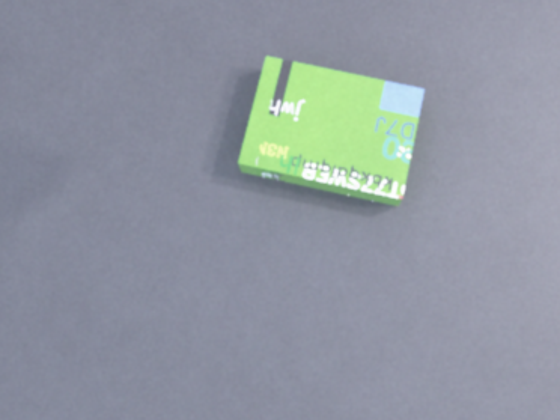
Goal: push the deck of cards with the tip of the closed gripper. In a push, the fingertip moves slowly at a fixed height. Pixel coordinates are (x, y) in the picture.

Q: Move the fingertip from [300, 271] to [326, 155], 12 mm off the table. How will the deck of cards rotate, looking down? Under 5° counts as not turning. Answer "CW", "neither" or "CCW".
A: neither
